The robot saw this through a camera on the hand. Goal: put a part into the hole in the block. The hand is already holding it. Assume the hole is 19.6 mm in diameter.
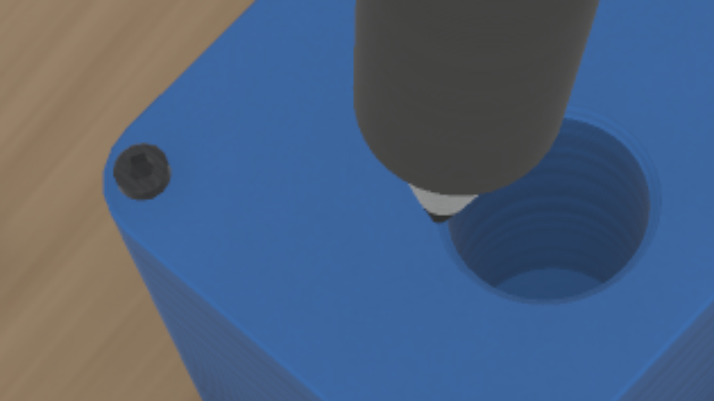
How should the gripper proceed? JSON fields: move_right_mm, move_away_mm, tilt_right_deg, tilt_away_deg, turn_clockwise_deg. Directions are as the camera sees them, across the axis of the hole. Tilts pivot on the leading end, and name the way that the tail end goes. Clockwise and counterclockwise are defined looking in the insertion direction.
{"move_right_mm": 10.4, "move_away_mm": 2.0, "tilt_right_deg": -7, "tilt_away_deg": 8, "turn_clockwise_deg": 0}
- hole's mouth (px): (547, 202)
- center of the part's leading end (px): (439, 214)
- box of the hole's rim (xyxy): [446, 112, 650, 295]
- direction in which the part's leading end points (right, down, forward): [0.02, 0.12, 0.99]
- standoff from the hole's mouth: 3.4 mm
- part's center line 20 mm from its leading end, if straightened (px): (424, 99)
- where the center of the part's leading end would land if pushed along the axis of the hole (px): (441, 231)
